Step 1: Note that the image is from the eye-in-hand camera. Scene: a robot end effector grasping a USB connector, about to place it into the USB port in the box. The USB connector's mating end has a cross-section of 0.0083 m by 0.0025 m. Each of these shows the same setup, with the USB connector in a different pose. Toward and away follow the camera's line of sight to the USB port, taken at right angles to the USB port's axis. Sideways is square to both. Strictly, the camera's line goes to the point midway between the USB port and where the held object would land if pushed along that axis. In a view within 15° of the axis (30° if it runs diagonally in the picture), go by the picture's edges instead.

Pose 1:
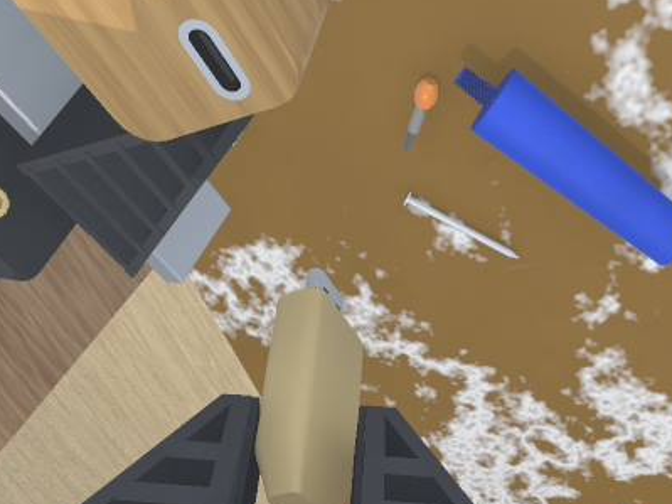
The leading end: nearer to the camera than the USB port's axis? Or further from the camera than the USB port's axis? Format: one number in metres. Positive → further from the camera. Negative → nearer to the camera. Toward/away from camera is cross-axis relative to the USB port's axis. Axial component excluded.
0.024
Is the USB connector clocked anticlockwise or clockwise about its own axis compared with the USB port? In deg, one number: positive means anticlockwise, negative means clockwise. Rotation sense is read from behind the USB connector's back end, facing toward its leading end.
0
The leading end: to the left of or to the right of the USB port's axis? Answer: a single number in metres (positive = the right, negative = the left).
0.023
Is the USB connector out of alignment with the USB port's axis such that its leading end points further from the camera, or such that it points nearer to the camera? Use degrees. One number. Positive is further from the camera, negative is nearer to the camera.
9
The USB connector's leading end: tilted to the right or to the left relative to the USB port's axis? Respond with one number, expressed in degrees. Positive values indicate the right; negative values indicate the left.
-5
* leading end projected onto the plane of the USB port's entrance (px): (336, 250)
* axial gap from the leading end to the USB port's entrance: 0.007 m

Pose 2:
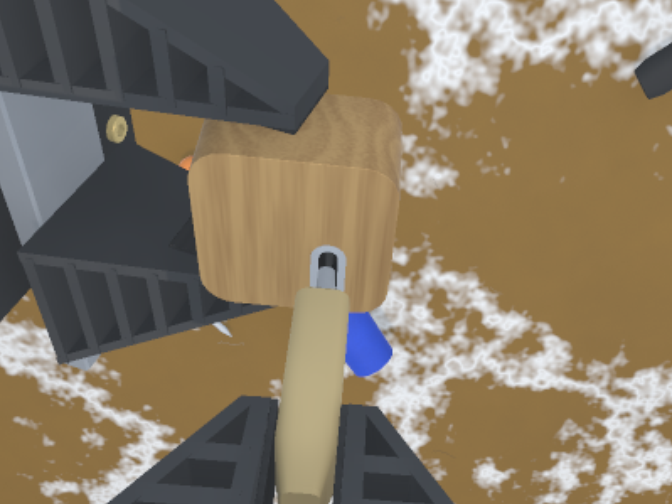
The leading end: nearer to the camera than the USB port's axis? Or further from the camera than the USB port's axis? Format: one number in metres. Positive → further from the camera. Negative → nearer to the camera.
0.000
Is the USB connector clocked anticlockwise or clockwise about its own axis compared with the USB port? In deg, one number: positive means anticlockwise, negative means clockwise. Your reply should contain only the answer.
0
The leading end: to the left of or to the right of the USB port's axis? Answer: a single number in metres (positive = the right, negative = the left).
0.000
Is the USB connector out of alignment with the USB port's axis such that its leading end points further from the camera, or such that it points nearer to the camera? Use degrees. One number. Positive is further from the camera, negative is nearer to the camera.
0
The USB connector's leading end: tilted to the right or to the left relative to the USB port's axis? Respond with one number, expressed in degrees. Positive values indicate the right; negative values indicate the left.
0
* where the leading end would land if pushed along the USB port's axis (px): (327, 273)
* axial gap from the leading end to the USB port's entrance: 0.003 m

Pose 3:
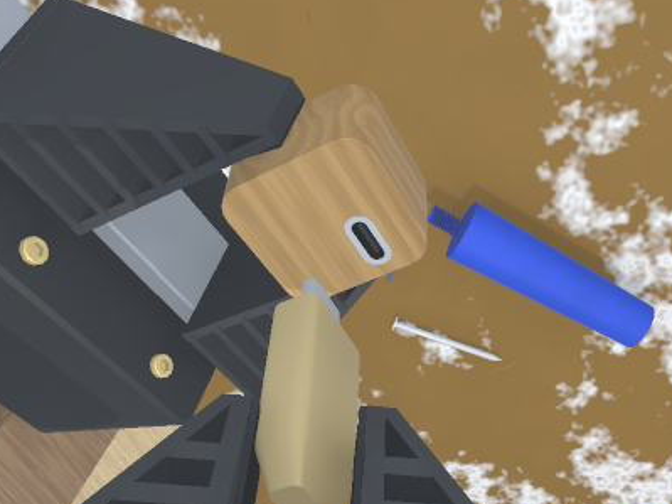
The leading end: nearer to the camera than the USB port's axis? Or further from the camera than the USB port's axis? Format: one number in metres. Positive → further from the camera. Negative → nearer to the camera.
-0.005
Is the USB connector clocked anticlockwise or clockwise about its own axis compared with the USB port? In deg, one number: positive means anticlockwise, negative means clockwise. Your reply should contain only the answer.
-3
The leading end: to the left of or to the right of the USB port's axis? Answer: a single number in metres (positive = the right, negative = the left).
-0.006
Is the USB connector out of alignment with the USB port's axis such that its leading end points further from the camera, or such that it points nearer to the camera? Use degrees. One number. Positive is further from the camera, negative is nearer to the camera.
3
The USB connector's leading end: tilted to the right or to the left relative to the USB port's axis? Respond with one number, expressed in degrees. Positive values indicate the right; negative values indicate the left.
-1
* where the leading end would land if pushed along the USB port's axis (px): (330, 213)
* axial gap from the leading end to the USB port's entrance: 0.020 m

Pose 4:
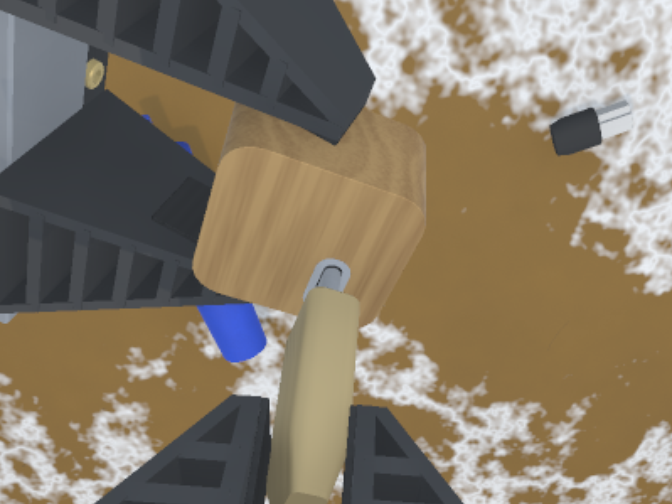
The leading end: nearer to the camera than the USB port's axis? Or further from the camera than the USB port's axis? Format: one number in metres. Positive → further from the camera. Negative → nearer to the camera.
0.000
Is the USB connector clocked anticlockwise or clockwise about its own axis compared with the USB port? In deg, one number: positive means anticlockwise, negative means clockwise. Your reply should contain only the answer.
0
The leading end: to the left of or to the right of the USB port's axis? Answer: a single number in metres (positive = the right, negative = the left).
0.000
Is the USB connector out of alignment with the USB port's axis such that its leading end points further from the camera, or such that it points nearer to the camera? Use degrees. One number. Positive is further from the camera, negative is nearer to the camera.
0
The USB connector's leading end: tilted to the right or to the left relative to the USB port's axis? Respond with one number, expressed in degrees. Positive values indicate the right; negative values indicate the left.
0
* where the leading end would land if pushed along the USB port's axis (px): (326, 285)
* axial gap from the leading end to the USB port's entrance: 0.000 m

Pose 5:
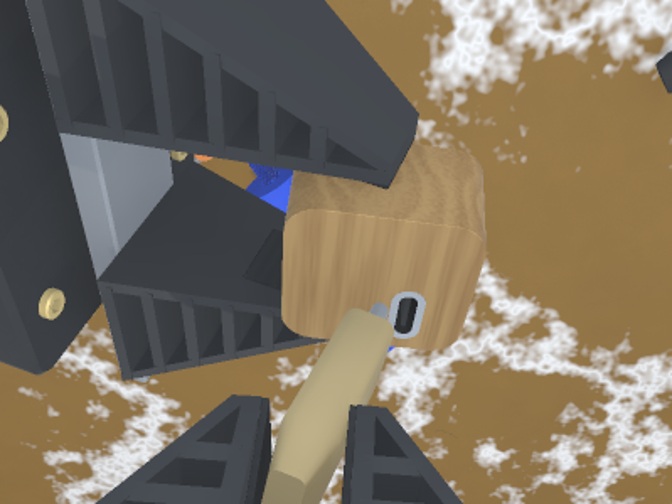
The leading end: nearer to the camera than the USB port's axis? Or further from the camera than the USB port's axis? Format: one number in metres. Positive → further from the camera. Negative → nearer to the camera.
-0.001
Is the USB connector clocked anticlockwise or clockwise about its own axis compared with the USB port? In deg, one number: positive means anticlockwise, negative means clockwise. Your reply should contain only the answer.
-6
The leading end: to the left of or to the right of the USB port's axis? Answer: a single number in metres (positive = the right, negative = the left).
-0.004
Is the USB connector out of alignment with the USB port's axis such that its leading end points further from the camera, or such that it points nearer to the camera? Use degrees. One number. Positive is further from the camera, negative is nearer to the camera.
15
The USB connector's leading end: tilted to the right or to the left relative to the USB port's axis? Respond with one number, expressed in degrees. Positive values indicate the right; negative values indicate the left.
14
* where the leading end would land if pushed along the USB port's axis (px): (376, 310)
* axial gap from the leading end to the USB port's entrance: 0.003 m

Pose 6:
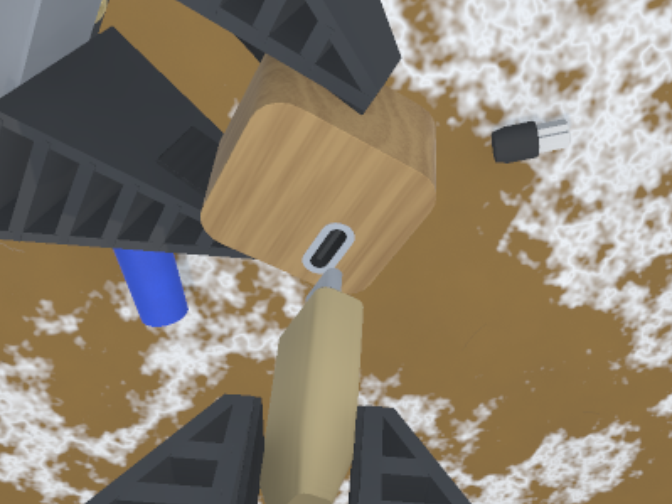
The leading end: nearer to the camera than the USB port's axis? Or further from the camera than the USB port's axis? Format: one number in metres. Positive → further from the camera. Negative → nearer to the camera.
0.000
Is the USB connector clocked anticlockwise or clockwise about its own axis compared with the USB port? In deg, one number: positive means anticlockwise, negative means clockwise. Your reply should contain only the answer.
0
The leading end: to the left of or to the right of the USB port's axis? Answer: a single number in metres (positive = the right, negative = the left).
0.000
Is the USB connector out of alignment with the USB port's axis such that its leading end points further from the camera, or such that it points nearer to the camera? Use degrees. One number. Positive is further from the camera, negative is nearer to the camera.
0
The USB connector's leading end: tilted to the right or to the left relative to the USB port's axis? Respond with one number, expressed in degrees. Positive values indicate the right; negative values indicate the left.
0
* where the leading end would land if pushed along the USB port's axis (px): (328, 249)
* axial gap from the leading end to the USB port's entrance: 0.008 m

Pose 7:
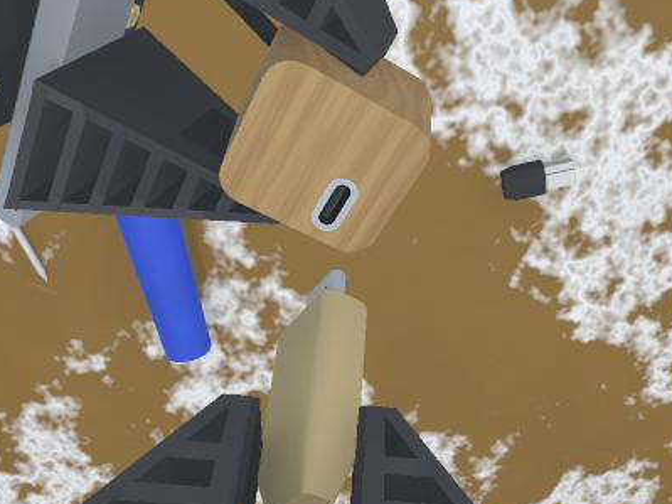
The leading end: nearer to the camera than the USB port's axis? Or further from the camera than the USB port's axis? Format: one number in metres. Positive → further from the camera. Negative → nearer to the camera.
-0.002
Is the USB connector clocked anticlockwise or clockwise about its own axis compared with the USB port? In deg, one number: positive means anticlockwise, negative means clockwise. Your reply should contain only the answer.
-6
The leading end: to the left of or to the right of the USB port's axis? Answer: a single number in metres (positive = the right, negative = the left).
0.001
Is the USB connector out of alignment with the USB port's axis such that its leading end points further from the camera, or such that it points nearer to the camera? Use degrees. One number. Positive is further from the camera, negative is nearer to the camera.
-5
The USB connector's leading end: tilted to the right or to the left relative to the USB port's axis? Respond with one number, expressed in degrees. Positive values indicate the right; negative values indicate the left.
-1
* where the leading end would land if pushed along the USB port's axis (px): (339, 197)
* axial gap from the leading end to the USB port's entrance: 0.023 m

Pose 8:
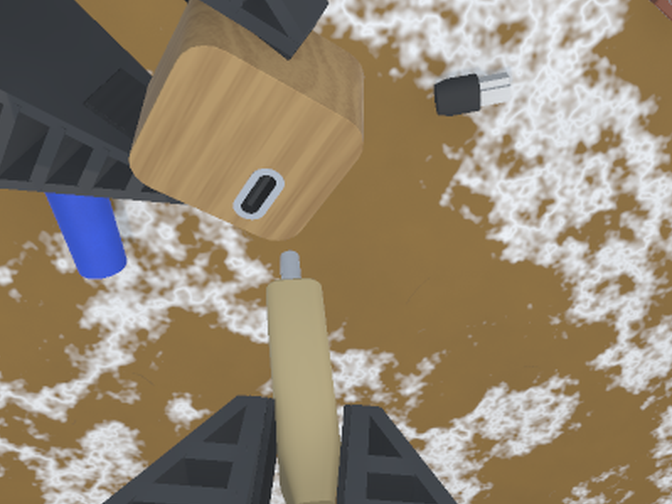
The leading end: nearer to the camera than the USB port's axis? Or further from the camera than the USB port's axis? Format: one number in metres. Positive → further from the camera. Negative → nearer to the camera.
-0.002
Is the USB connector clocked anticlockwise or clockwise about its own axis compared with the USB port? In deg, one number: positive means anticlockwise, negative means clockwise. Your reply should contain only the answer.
29
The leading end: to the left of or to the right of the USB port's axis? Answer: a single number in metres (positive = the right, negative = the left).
0.006
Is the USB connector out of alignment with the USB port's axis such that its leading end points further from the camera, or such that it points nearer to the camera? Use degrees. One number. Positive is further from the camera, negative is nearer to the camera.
-3
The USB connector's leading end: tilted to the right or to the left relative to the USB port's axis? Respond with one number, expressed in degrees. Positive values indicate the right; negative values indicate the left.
-8
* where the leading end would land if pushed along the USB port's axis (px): (295, 191)
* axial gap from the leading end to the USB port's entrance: 0.016 m
